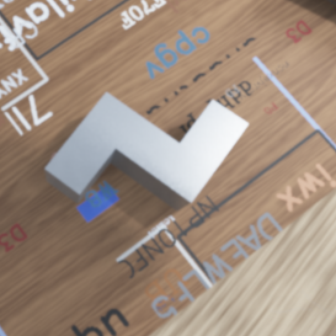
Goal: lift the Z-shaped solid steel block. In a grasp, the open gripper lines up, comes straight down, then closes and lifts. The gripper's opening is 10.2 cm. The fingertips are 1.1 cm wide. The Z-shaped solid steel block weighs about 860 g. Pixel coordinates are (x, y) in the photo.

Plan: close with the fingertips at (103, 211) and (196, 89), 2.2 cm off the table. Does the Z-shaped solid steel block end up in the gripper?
Yes.
